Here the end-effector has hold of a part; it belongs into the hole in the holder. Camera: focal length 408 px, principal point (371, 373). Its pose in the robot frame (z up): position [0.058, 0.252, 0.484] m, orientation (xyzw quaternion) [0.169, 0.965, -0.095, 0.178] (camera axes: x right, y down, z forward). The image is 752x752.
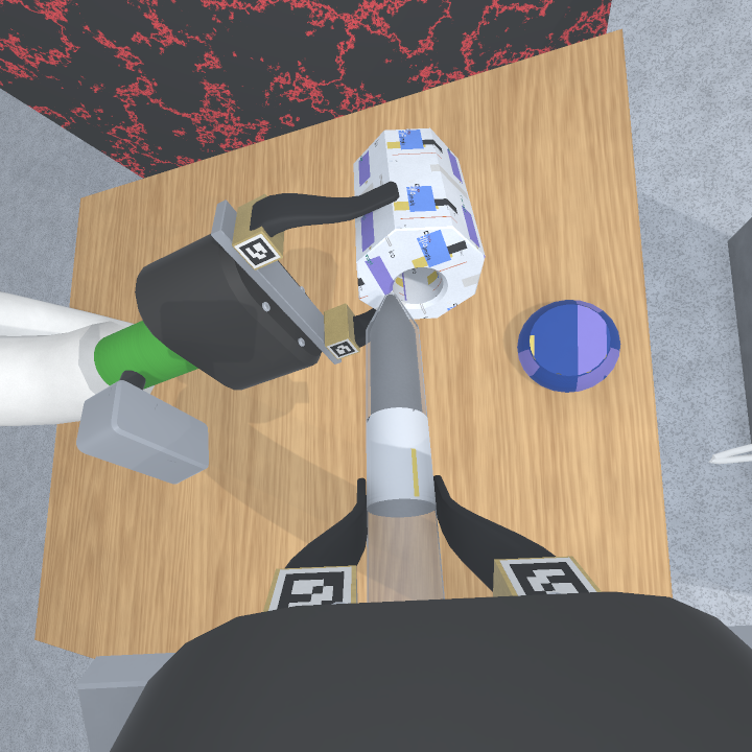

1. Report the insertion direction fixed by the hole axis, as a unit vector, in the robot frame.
[-0.10, -0.92, -0.38]
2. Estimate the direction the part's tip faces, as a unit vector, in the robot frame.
[-0.12, -0.91, -0.39]
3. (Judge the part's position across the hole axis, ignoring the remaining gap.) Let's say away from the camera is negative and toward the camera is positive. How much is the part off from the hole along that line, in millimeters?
+6.7 mm
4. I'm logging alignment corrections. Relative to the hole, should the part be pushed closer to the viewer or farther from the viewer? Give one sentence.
It should be pushed farther from the viewer.
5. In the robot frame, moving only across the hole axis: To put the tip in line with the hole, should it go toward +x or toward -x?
-x
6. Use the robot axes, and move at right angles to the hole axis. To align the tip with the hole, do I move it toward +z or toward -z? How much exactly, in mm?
9.6 mm -z
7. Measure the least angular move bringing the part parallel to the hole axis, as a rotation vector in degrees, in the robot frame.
[-1, 0, 1]
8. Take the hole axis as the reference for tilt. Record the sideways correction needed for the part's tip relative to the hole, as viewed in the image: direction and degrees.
Left, 1.6°
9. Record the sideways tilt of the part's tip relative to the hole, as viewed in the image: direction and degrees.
Right, 1.6°
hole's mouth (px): (418, 289)
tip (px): (390, 297)
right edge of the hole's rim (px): (443, 286)
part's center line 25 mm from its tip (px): (392, 338)
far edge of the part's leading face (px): (391, 301)
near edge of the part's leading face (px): (390, 292)
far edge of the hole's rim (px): (419, 306)
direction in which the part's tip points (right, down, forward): [-0.01, -0.84, 0.54]
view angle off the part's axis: 46.5°
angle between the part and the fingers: 46.0°
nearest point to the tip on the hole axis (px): (420, 302)
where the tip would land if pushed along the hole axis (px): (389, 283)
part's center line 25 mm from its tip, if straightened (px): (394, 338)
